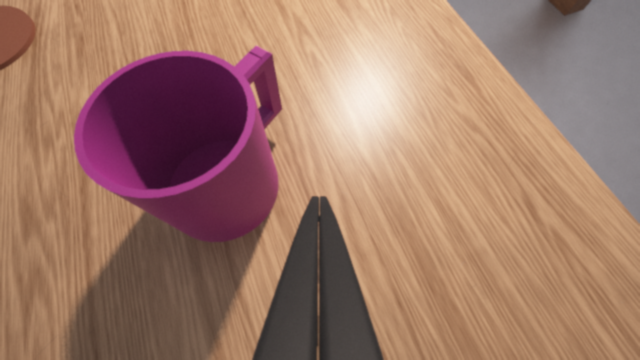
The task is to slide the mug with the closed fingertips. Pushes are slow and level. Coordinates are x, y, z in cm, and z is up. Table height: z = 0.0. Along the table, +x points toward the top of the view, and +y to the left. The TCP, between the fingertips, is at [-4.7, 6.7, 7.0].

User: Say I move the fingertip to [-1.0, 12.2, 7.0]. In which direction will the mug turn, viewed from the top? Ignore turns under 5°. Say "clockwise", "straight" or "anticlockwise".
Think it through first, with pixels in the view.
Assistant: The push goes from [319, 205] to [207, 133].
In the view, it goes mostly left.
The center of mass is at [212, 156]. Projected to the push's height, it's at [189, 123].
The push's line passes through the center of mass.
Pushing left, through the center of mass, slides it with almost no turn.
Answer: straight

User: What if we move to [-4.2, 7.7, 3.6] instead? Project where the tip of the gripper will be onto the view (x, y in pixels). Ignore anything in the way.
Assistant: [301, 216]
